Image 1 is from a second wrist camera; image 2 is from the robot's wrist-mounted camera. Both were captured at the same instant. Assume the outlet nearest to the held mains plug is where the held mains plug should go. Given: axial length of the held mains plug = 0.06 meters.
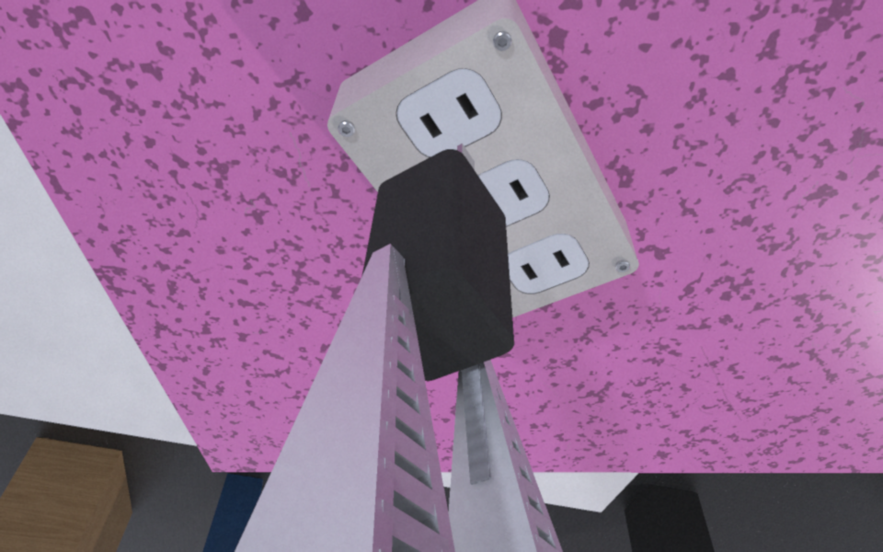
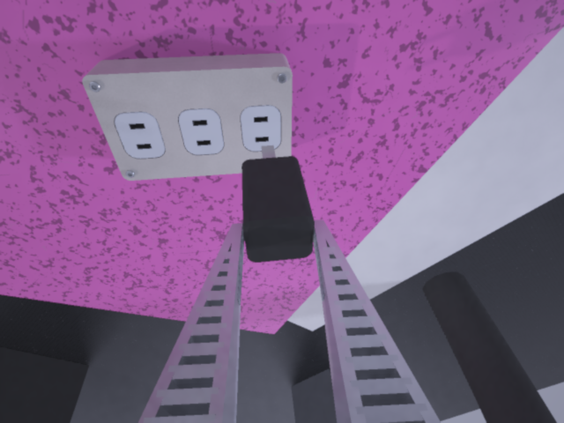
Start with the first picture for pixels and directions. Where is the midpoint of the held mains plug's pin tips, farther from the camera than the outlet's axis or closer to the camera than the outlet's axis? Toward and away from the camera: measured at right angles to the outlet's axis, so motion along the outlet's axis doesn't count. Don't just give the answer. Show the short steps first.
The first picture: leading end at (445, 163), outlet at (448, 116)
The second picture: leading end at (268, 157), outlet at (261, 129)
Let g be the gap along the axis, d the offset away from the first picture's camera, and s the offset to the right in the first picture
s ≈ -0.4 mm
In the first picture it looks 12.1 mm out along the axis: 0.47 g + 0.88 d = 12.1
In the second picture it looks 14.1 mm out along the axis: 0.46 g - 0.53 d + 0.71 s = 14.1
Solving: g = 29.2 mm, d = -1.8 mm
Answer: closer
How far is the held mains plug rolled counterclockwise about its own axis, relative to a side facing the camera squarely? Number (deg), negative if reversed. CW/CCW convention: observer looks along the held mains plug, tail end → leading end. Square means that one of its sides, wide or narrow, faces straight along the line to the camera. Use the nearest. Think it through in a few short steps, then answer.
Across its leading end, its midline runs from (422, 175) to (468, 151)
Square to the camera, that would run from (418, 162) to (472, 165)
So it's rolled about 34° counterclockwise
Answer: +34
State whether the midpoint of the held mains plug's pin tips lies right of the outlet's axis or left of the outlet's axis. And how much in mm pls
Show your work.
Leading end at (445, 163), outlet at (448, 116)
Gap along the axis ≈ 29.1 mm
Pushed straight in, it lands at (447, 110)
Its miss has a component of 1.3 px left
Scale that way ≈ 3.34 px/mm
Offset = 1.3 / 3.34 = 0.4 mm
Answer: left, 0.4 mm
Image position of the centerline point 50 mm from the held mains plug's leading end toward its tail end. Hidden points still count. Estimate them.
(437, 297)
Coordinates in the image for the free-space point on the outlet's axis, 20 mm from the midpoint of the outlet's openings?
(447, 151)
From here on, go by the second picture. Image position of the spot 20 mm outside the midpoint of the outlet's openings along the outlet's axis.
(263, 147)
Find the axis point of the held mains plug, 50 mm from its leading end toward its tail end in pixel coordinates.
(277, 224)
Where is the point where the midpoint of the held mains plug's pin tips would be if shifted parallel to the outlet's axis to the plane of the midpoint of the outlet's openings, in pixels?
(264, 130)
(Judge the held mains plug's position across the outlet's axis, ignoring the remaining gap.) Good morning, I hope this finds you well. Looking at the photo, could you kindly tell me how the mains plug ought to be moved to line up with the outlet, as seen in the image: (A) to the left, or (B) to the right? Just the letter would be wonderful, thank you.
A
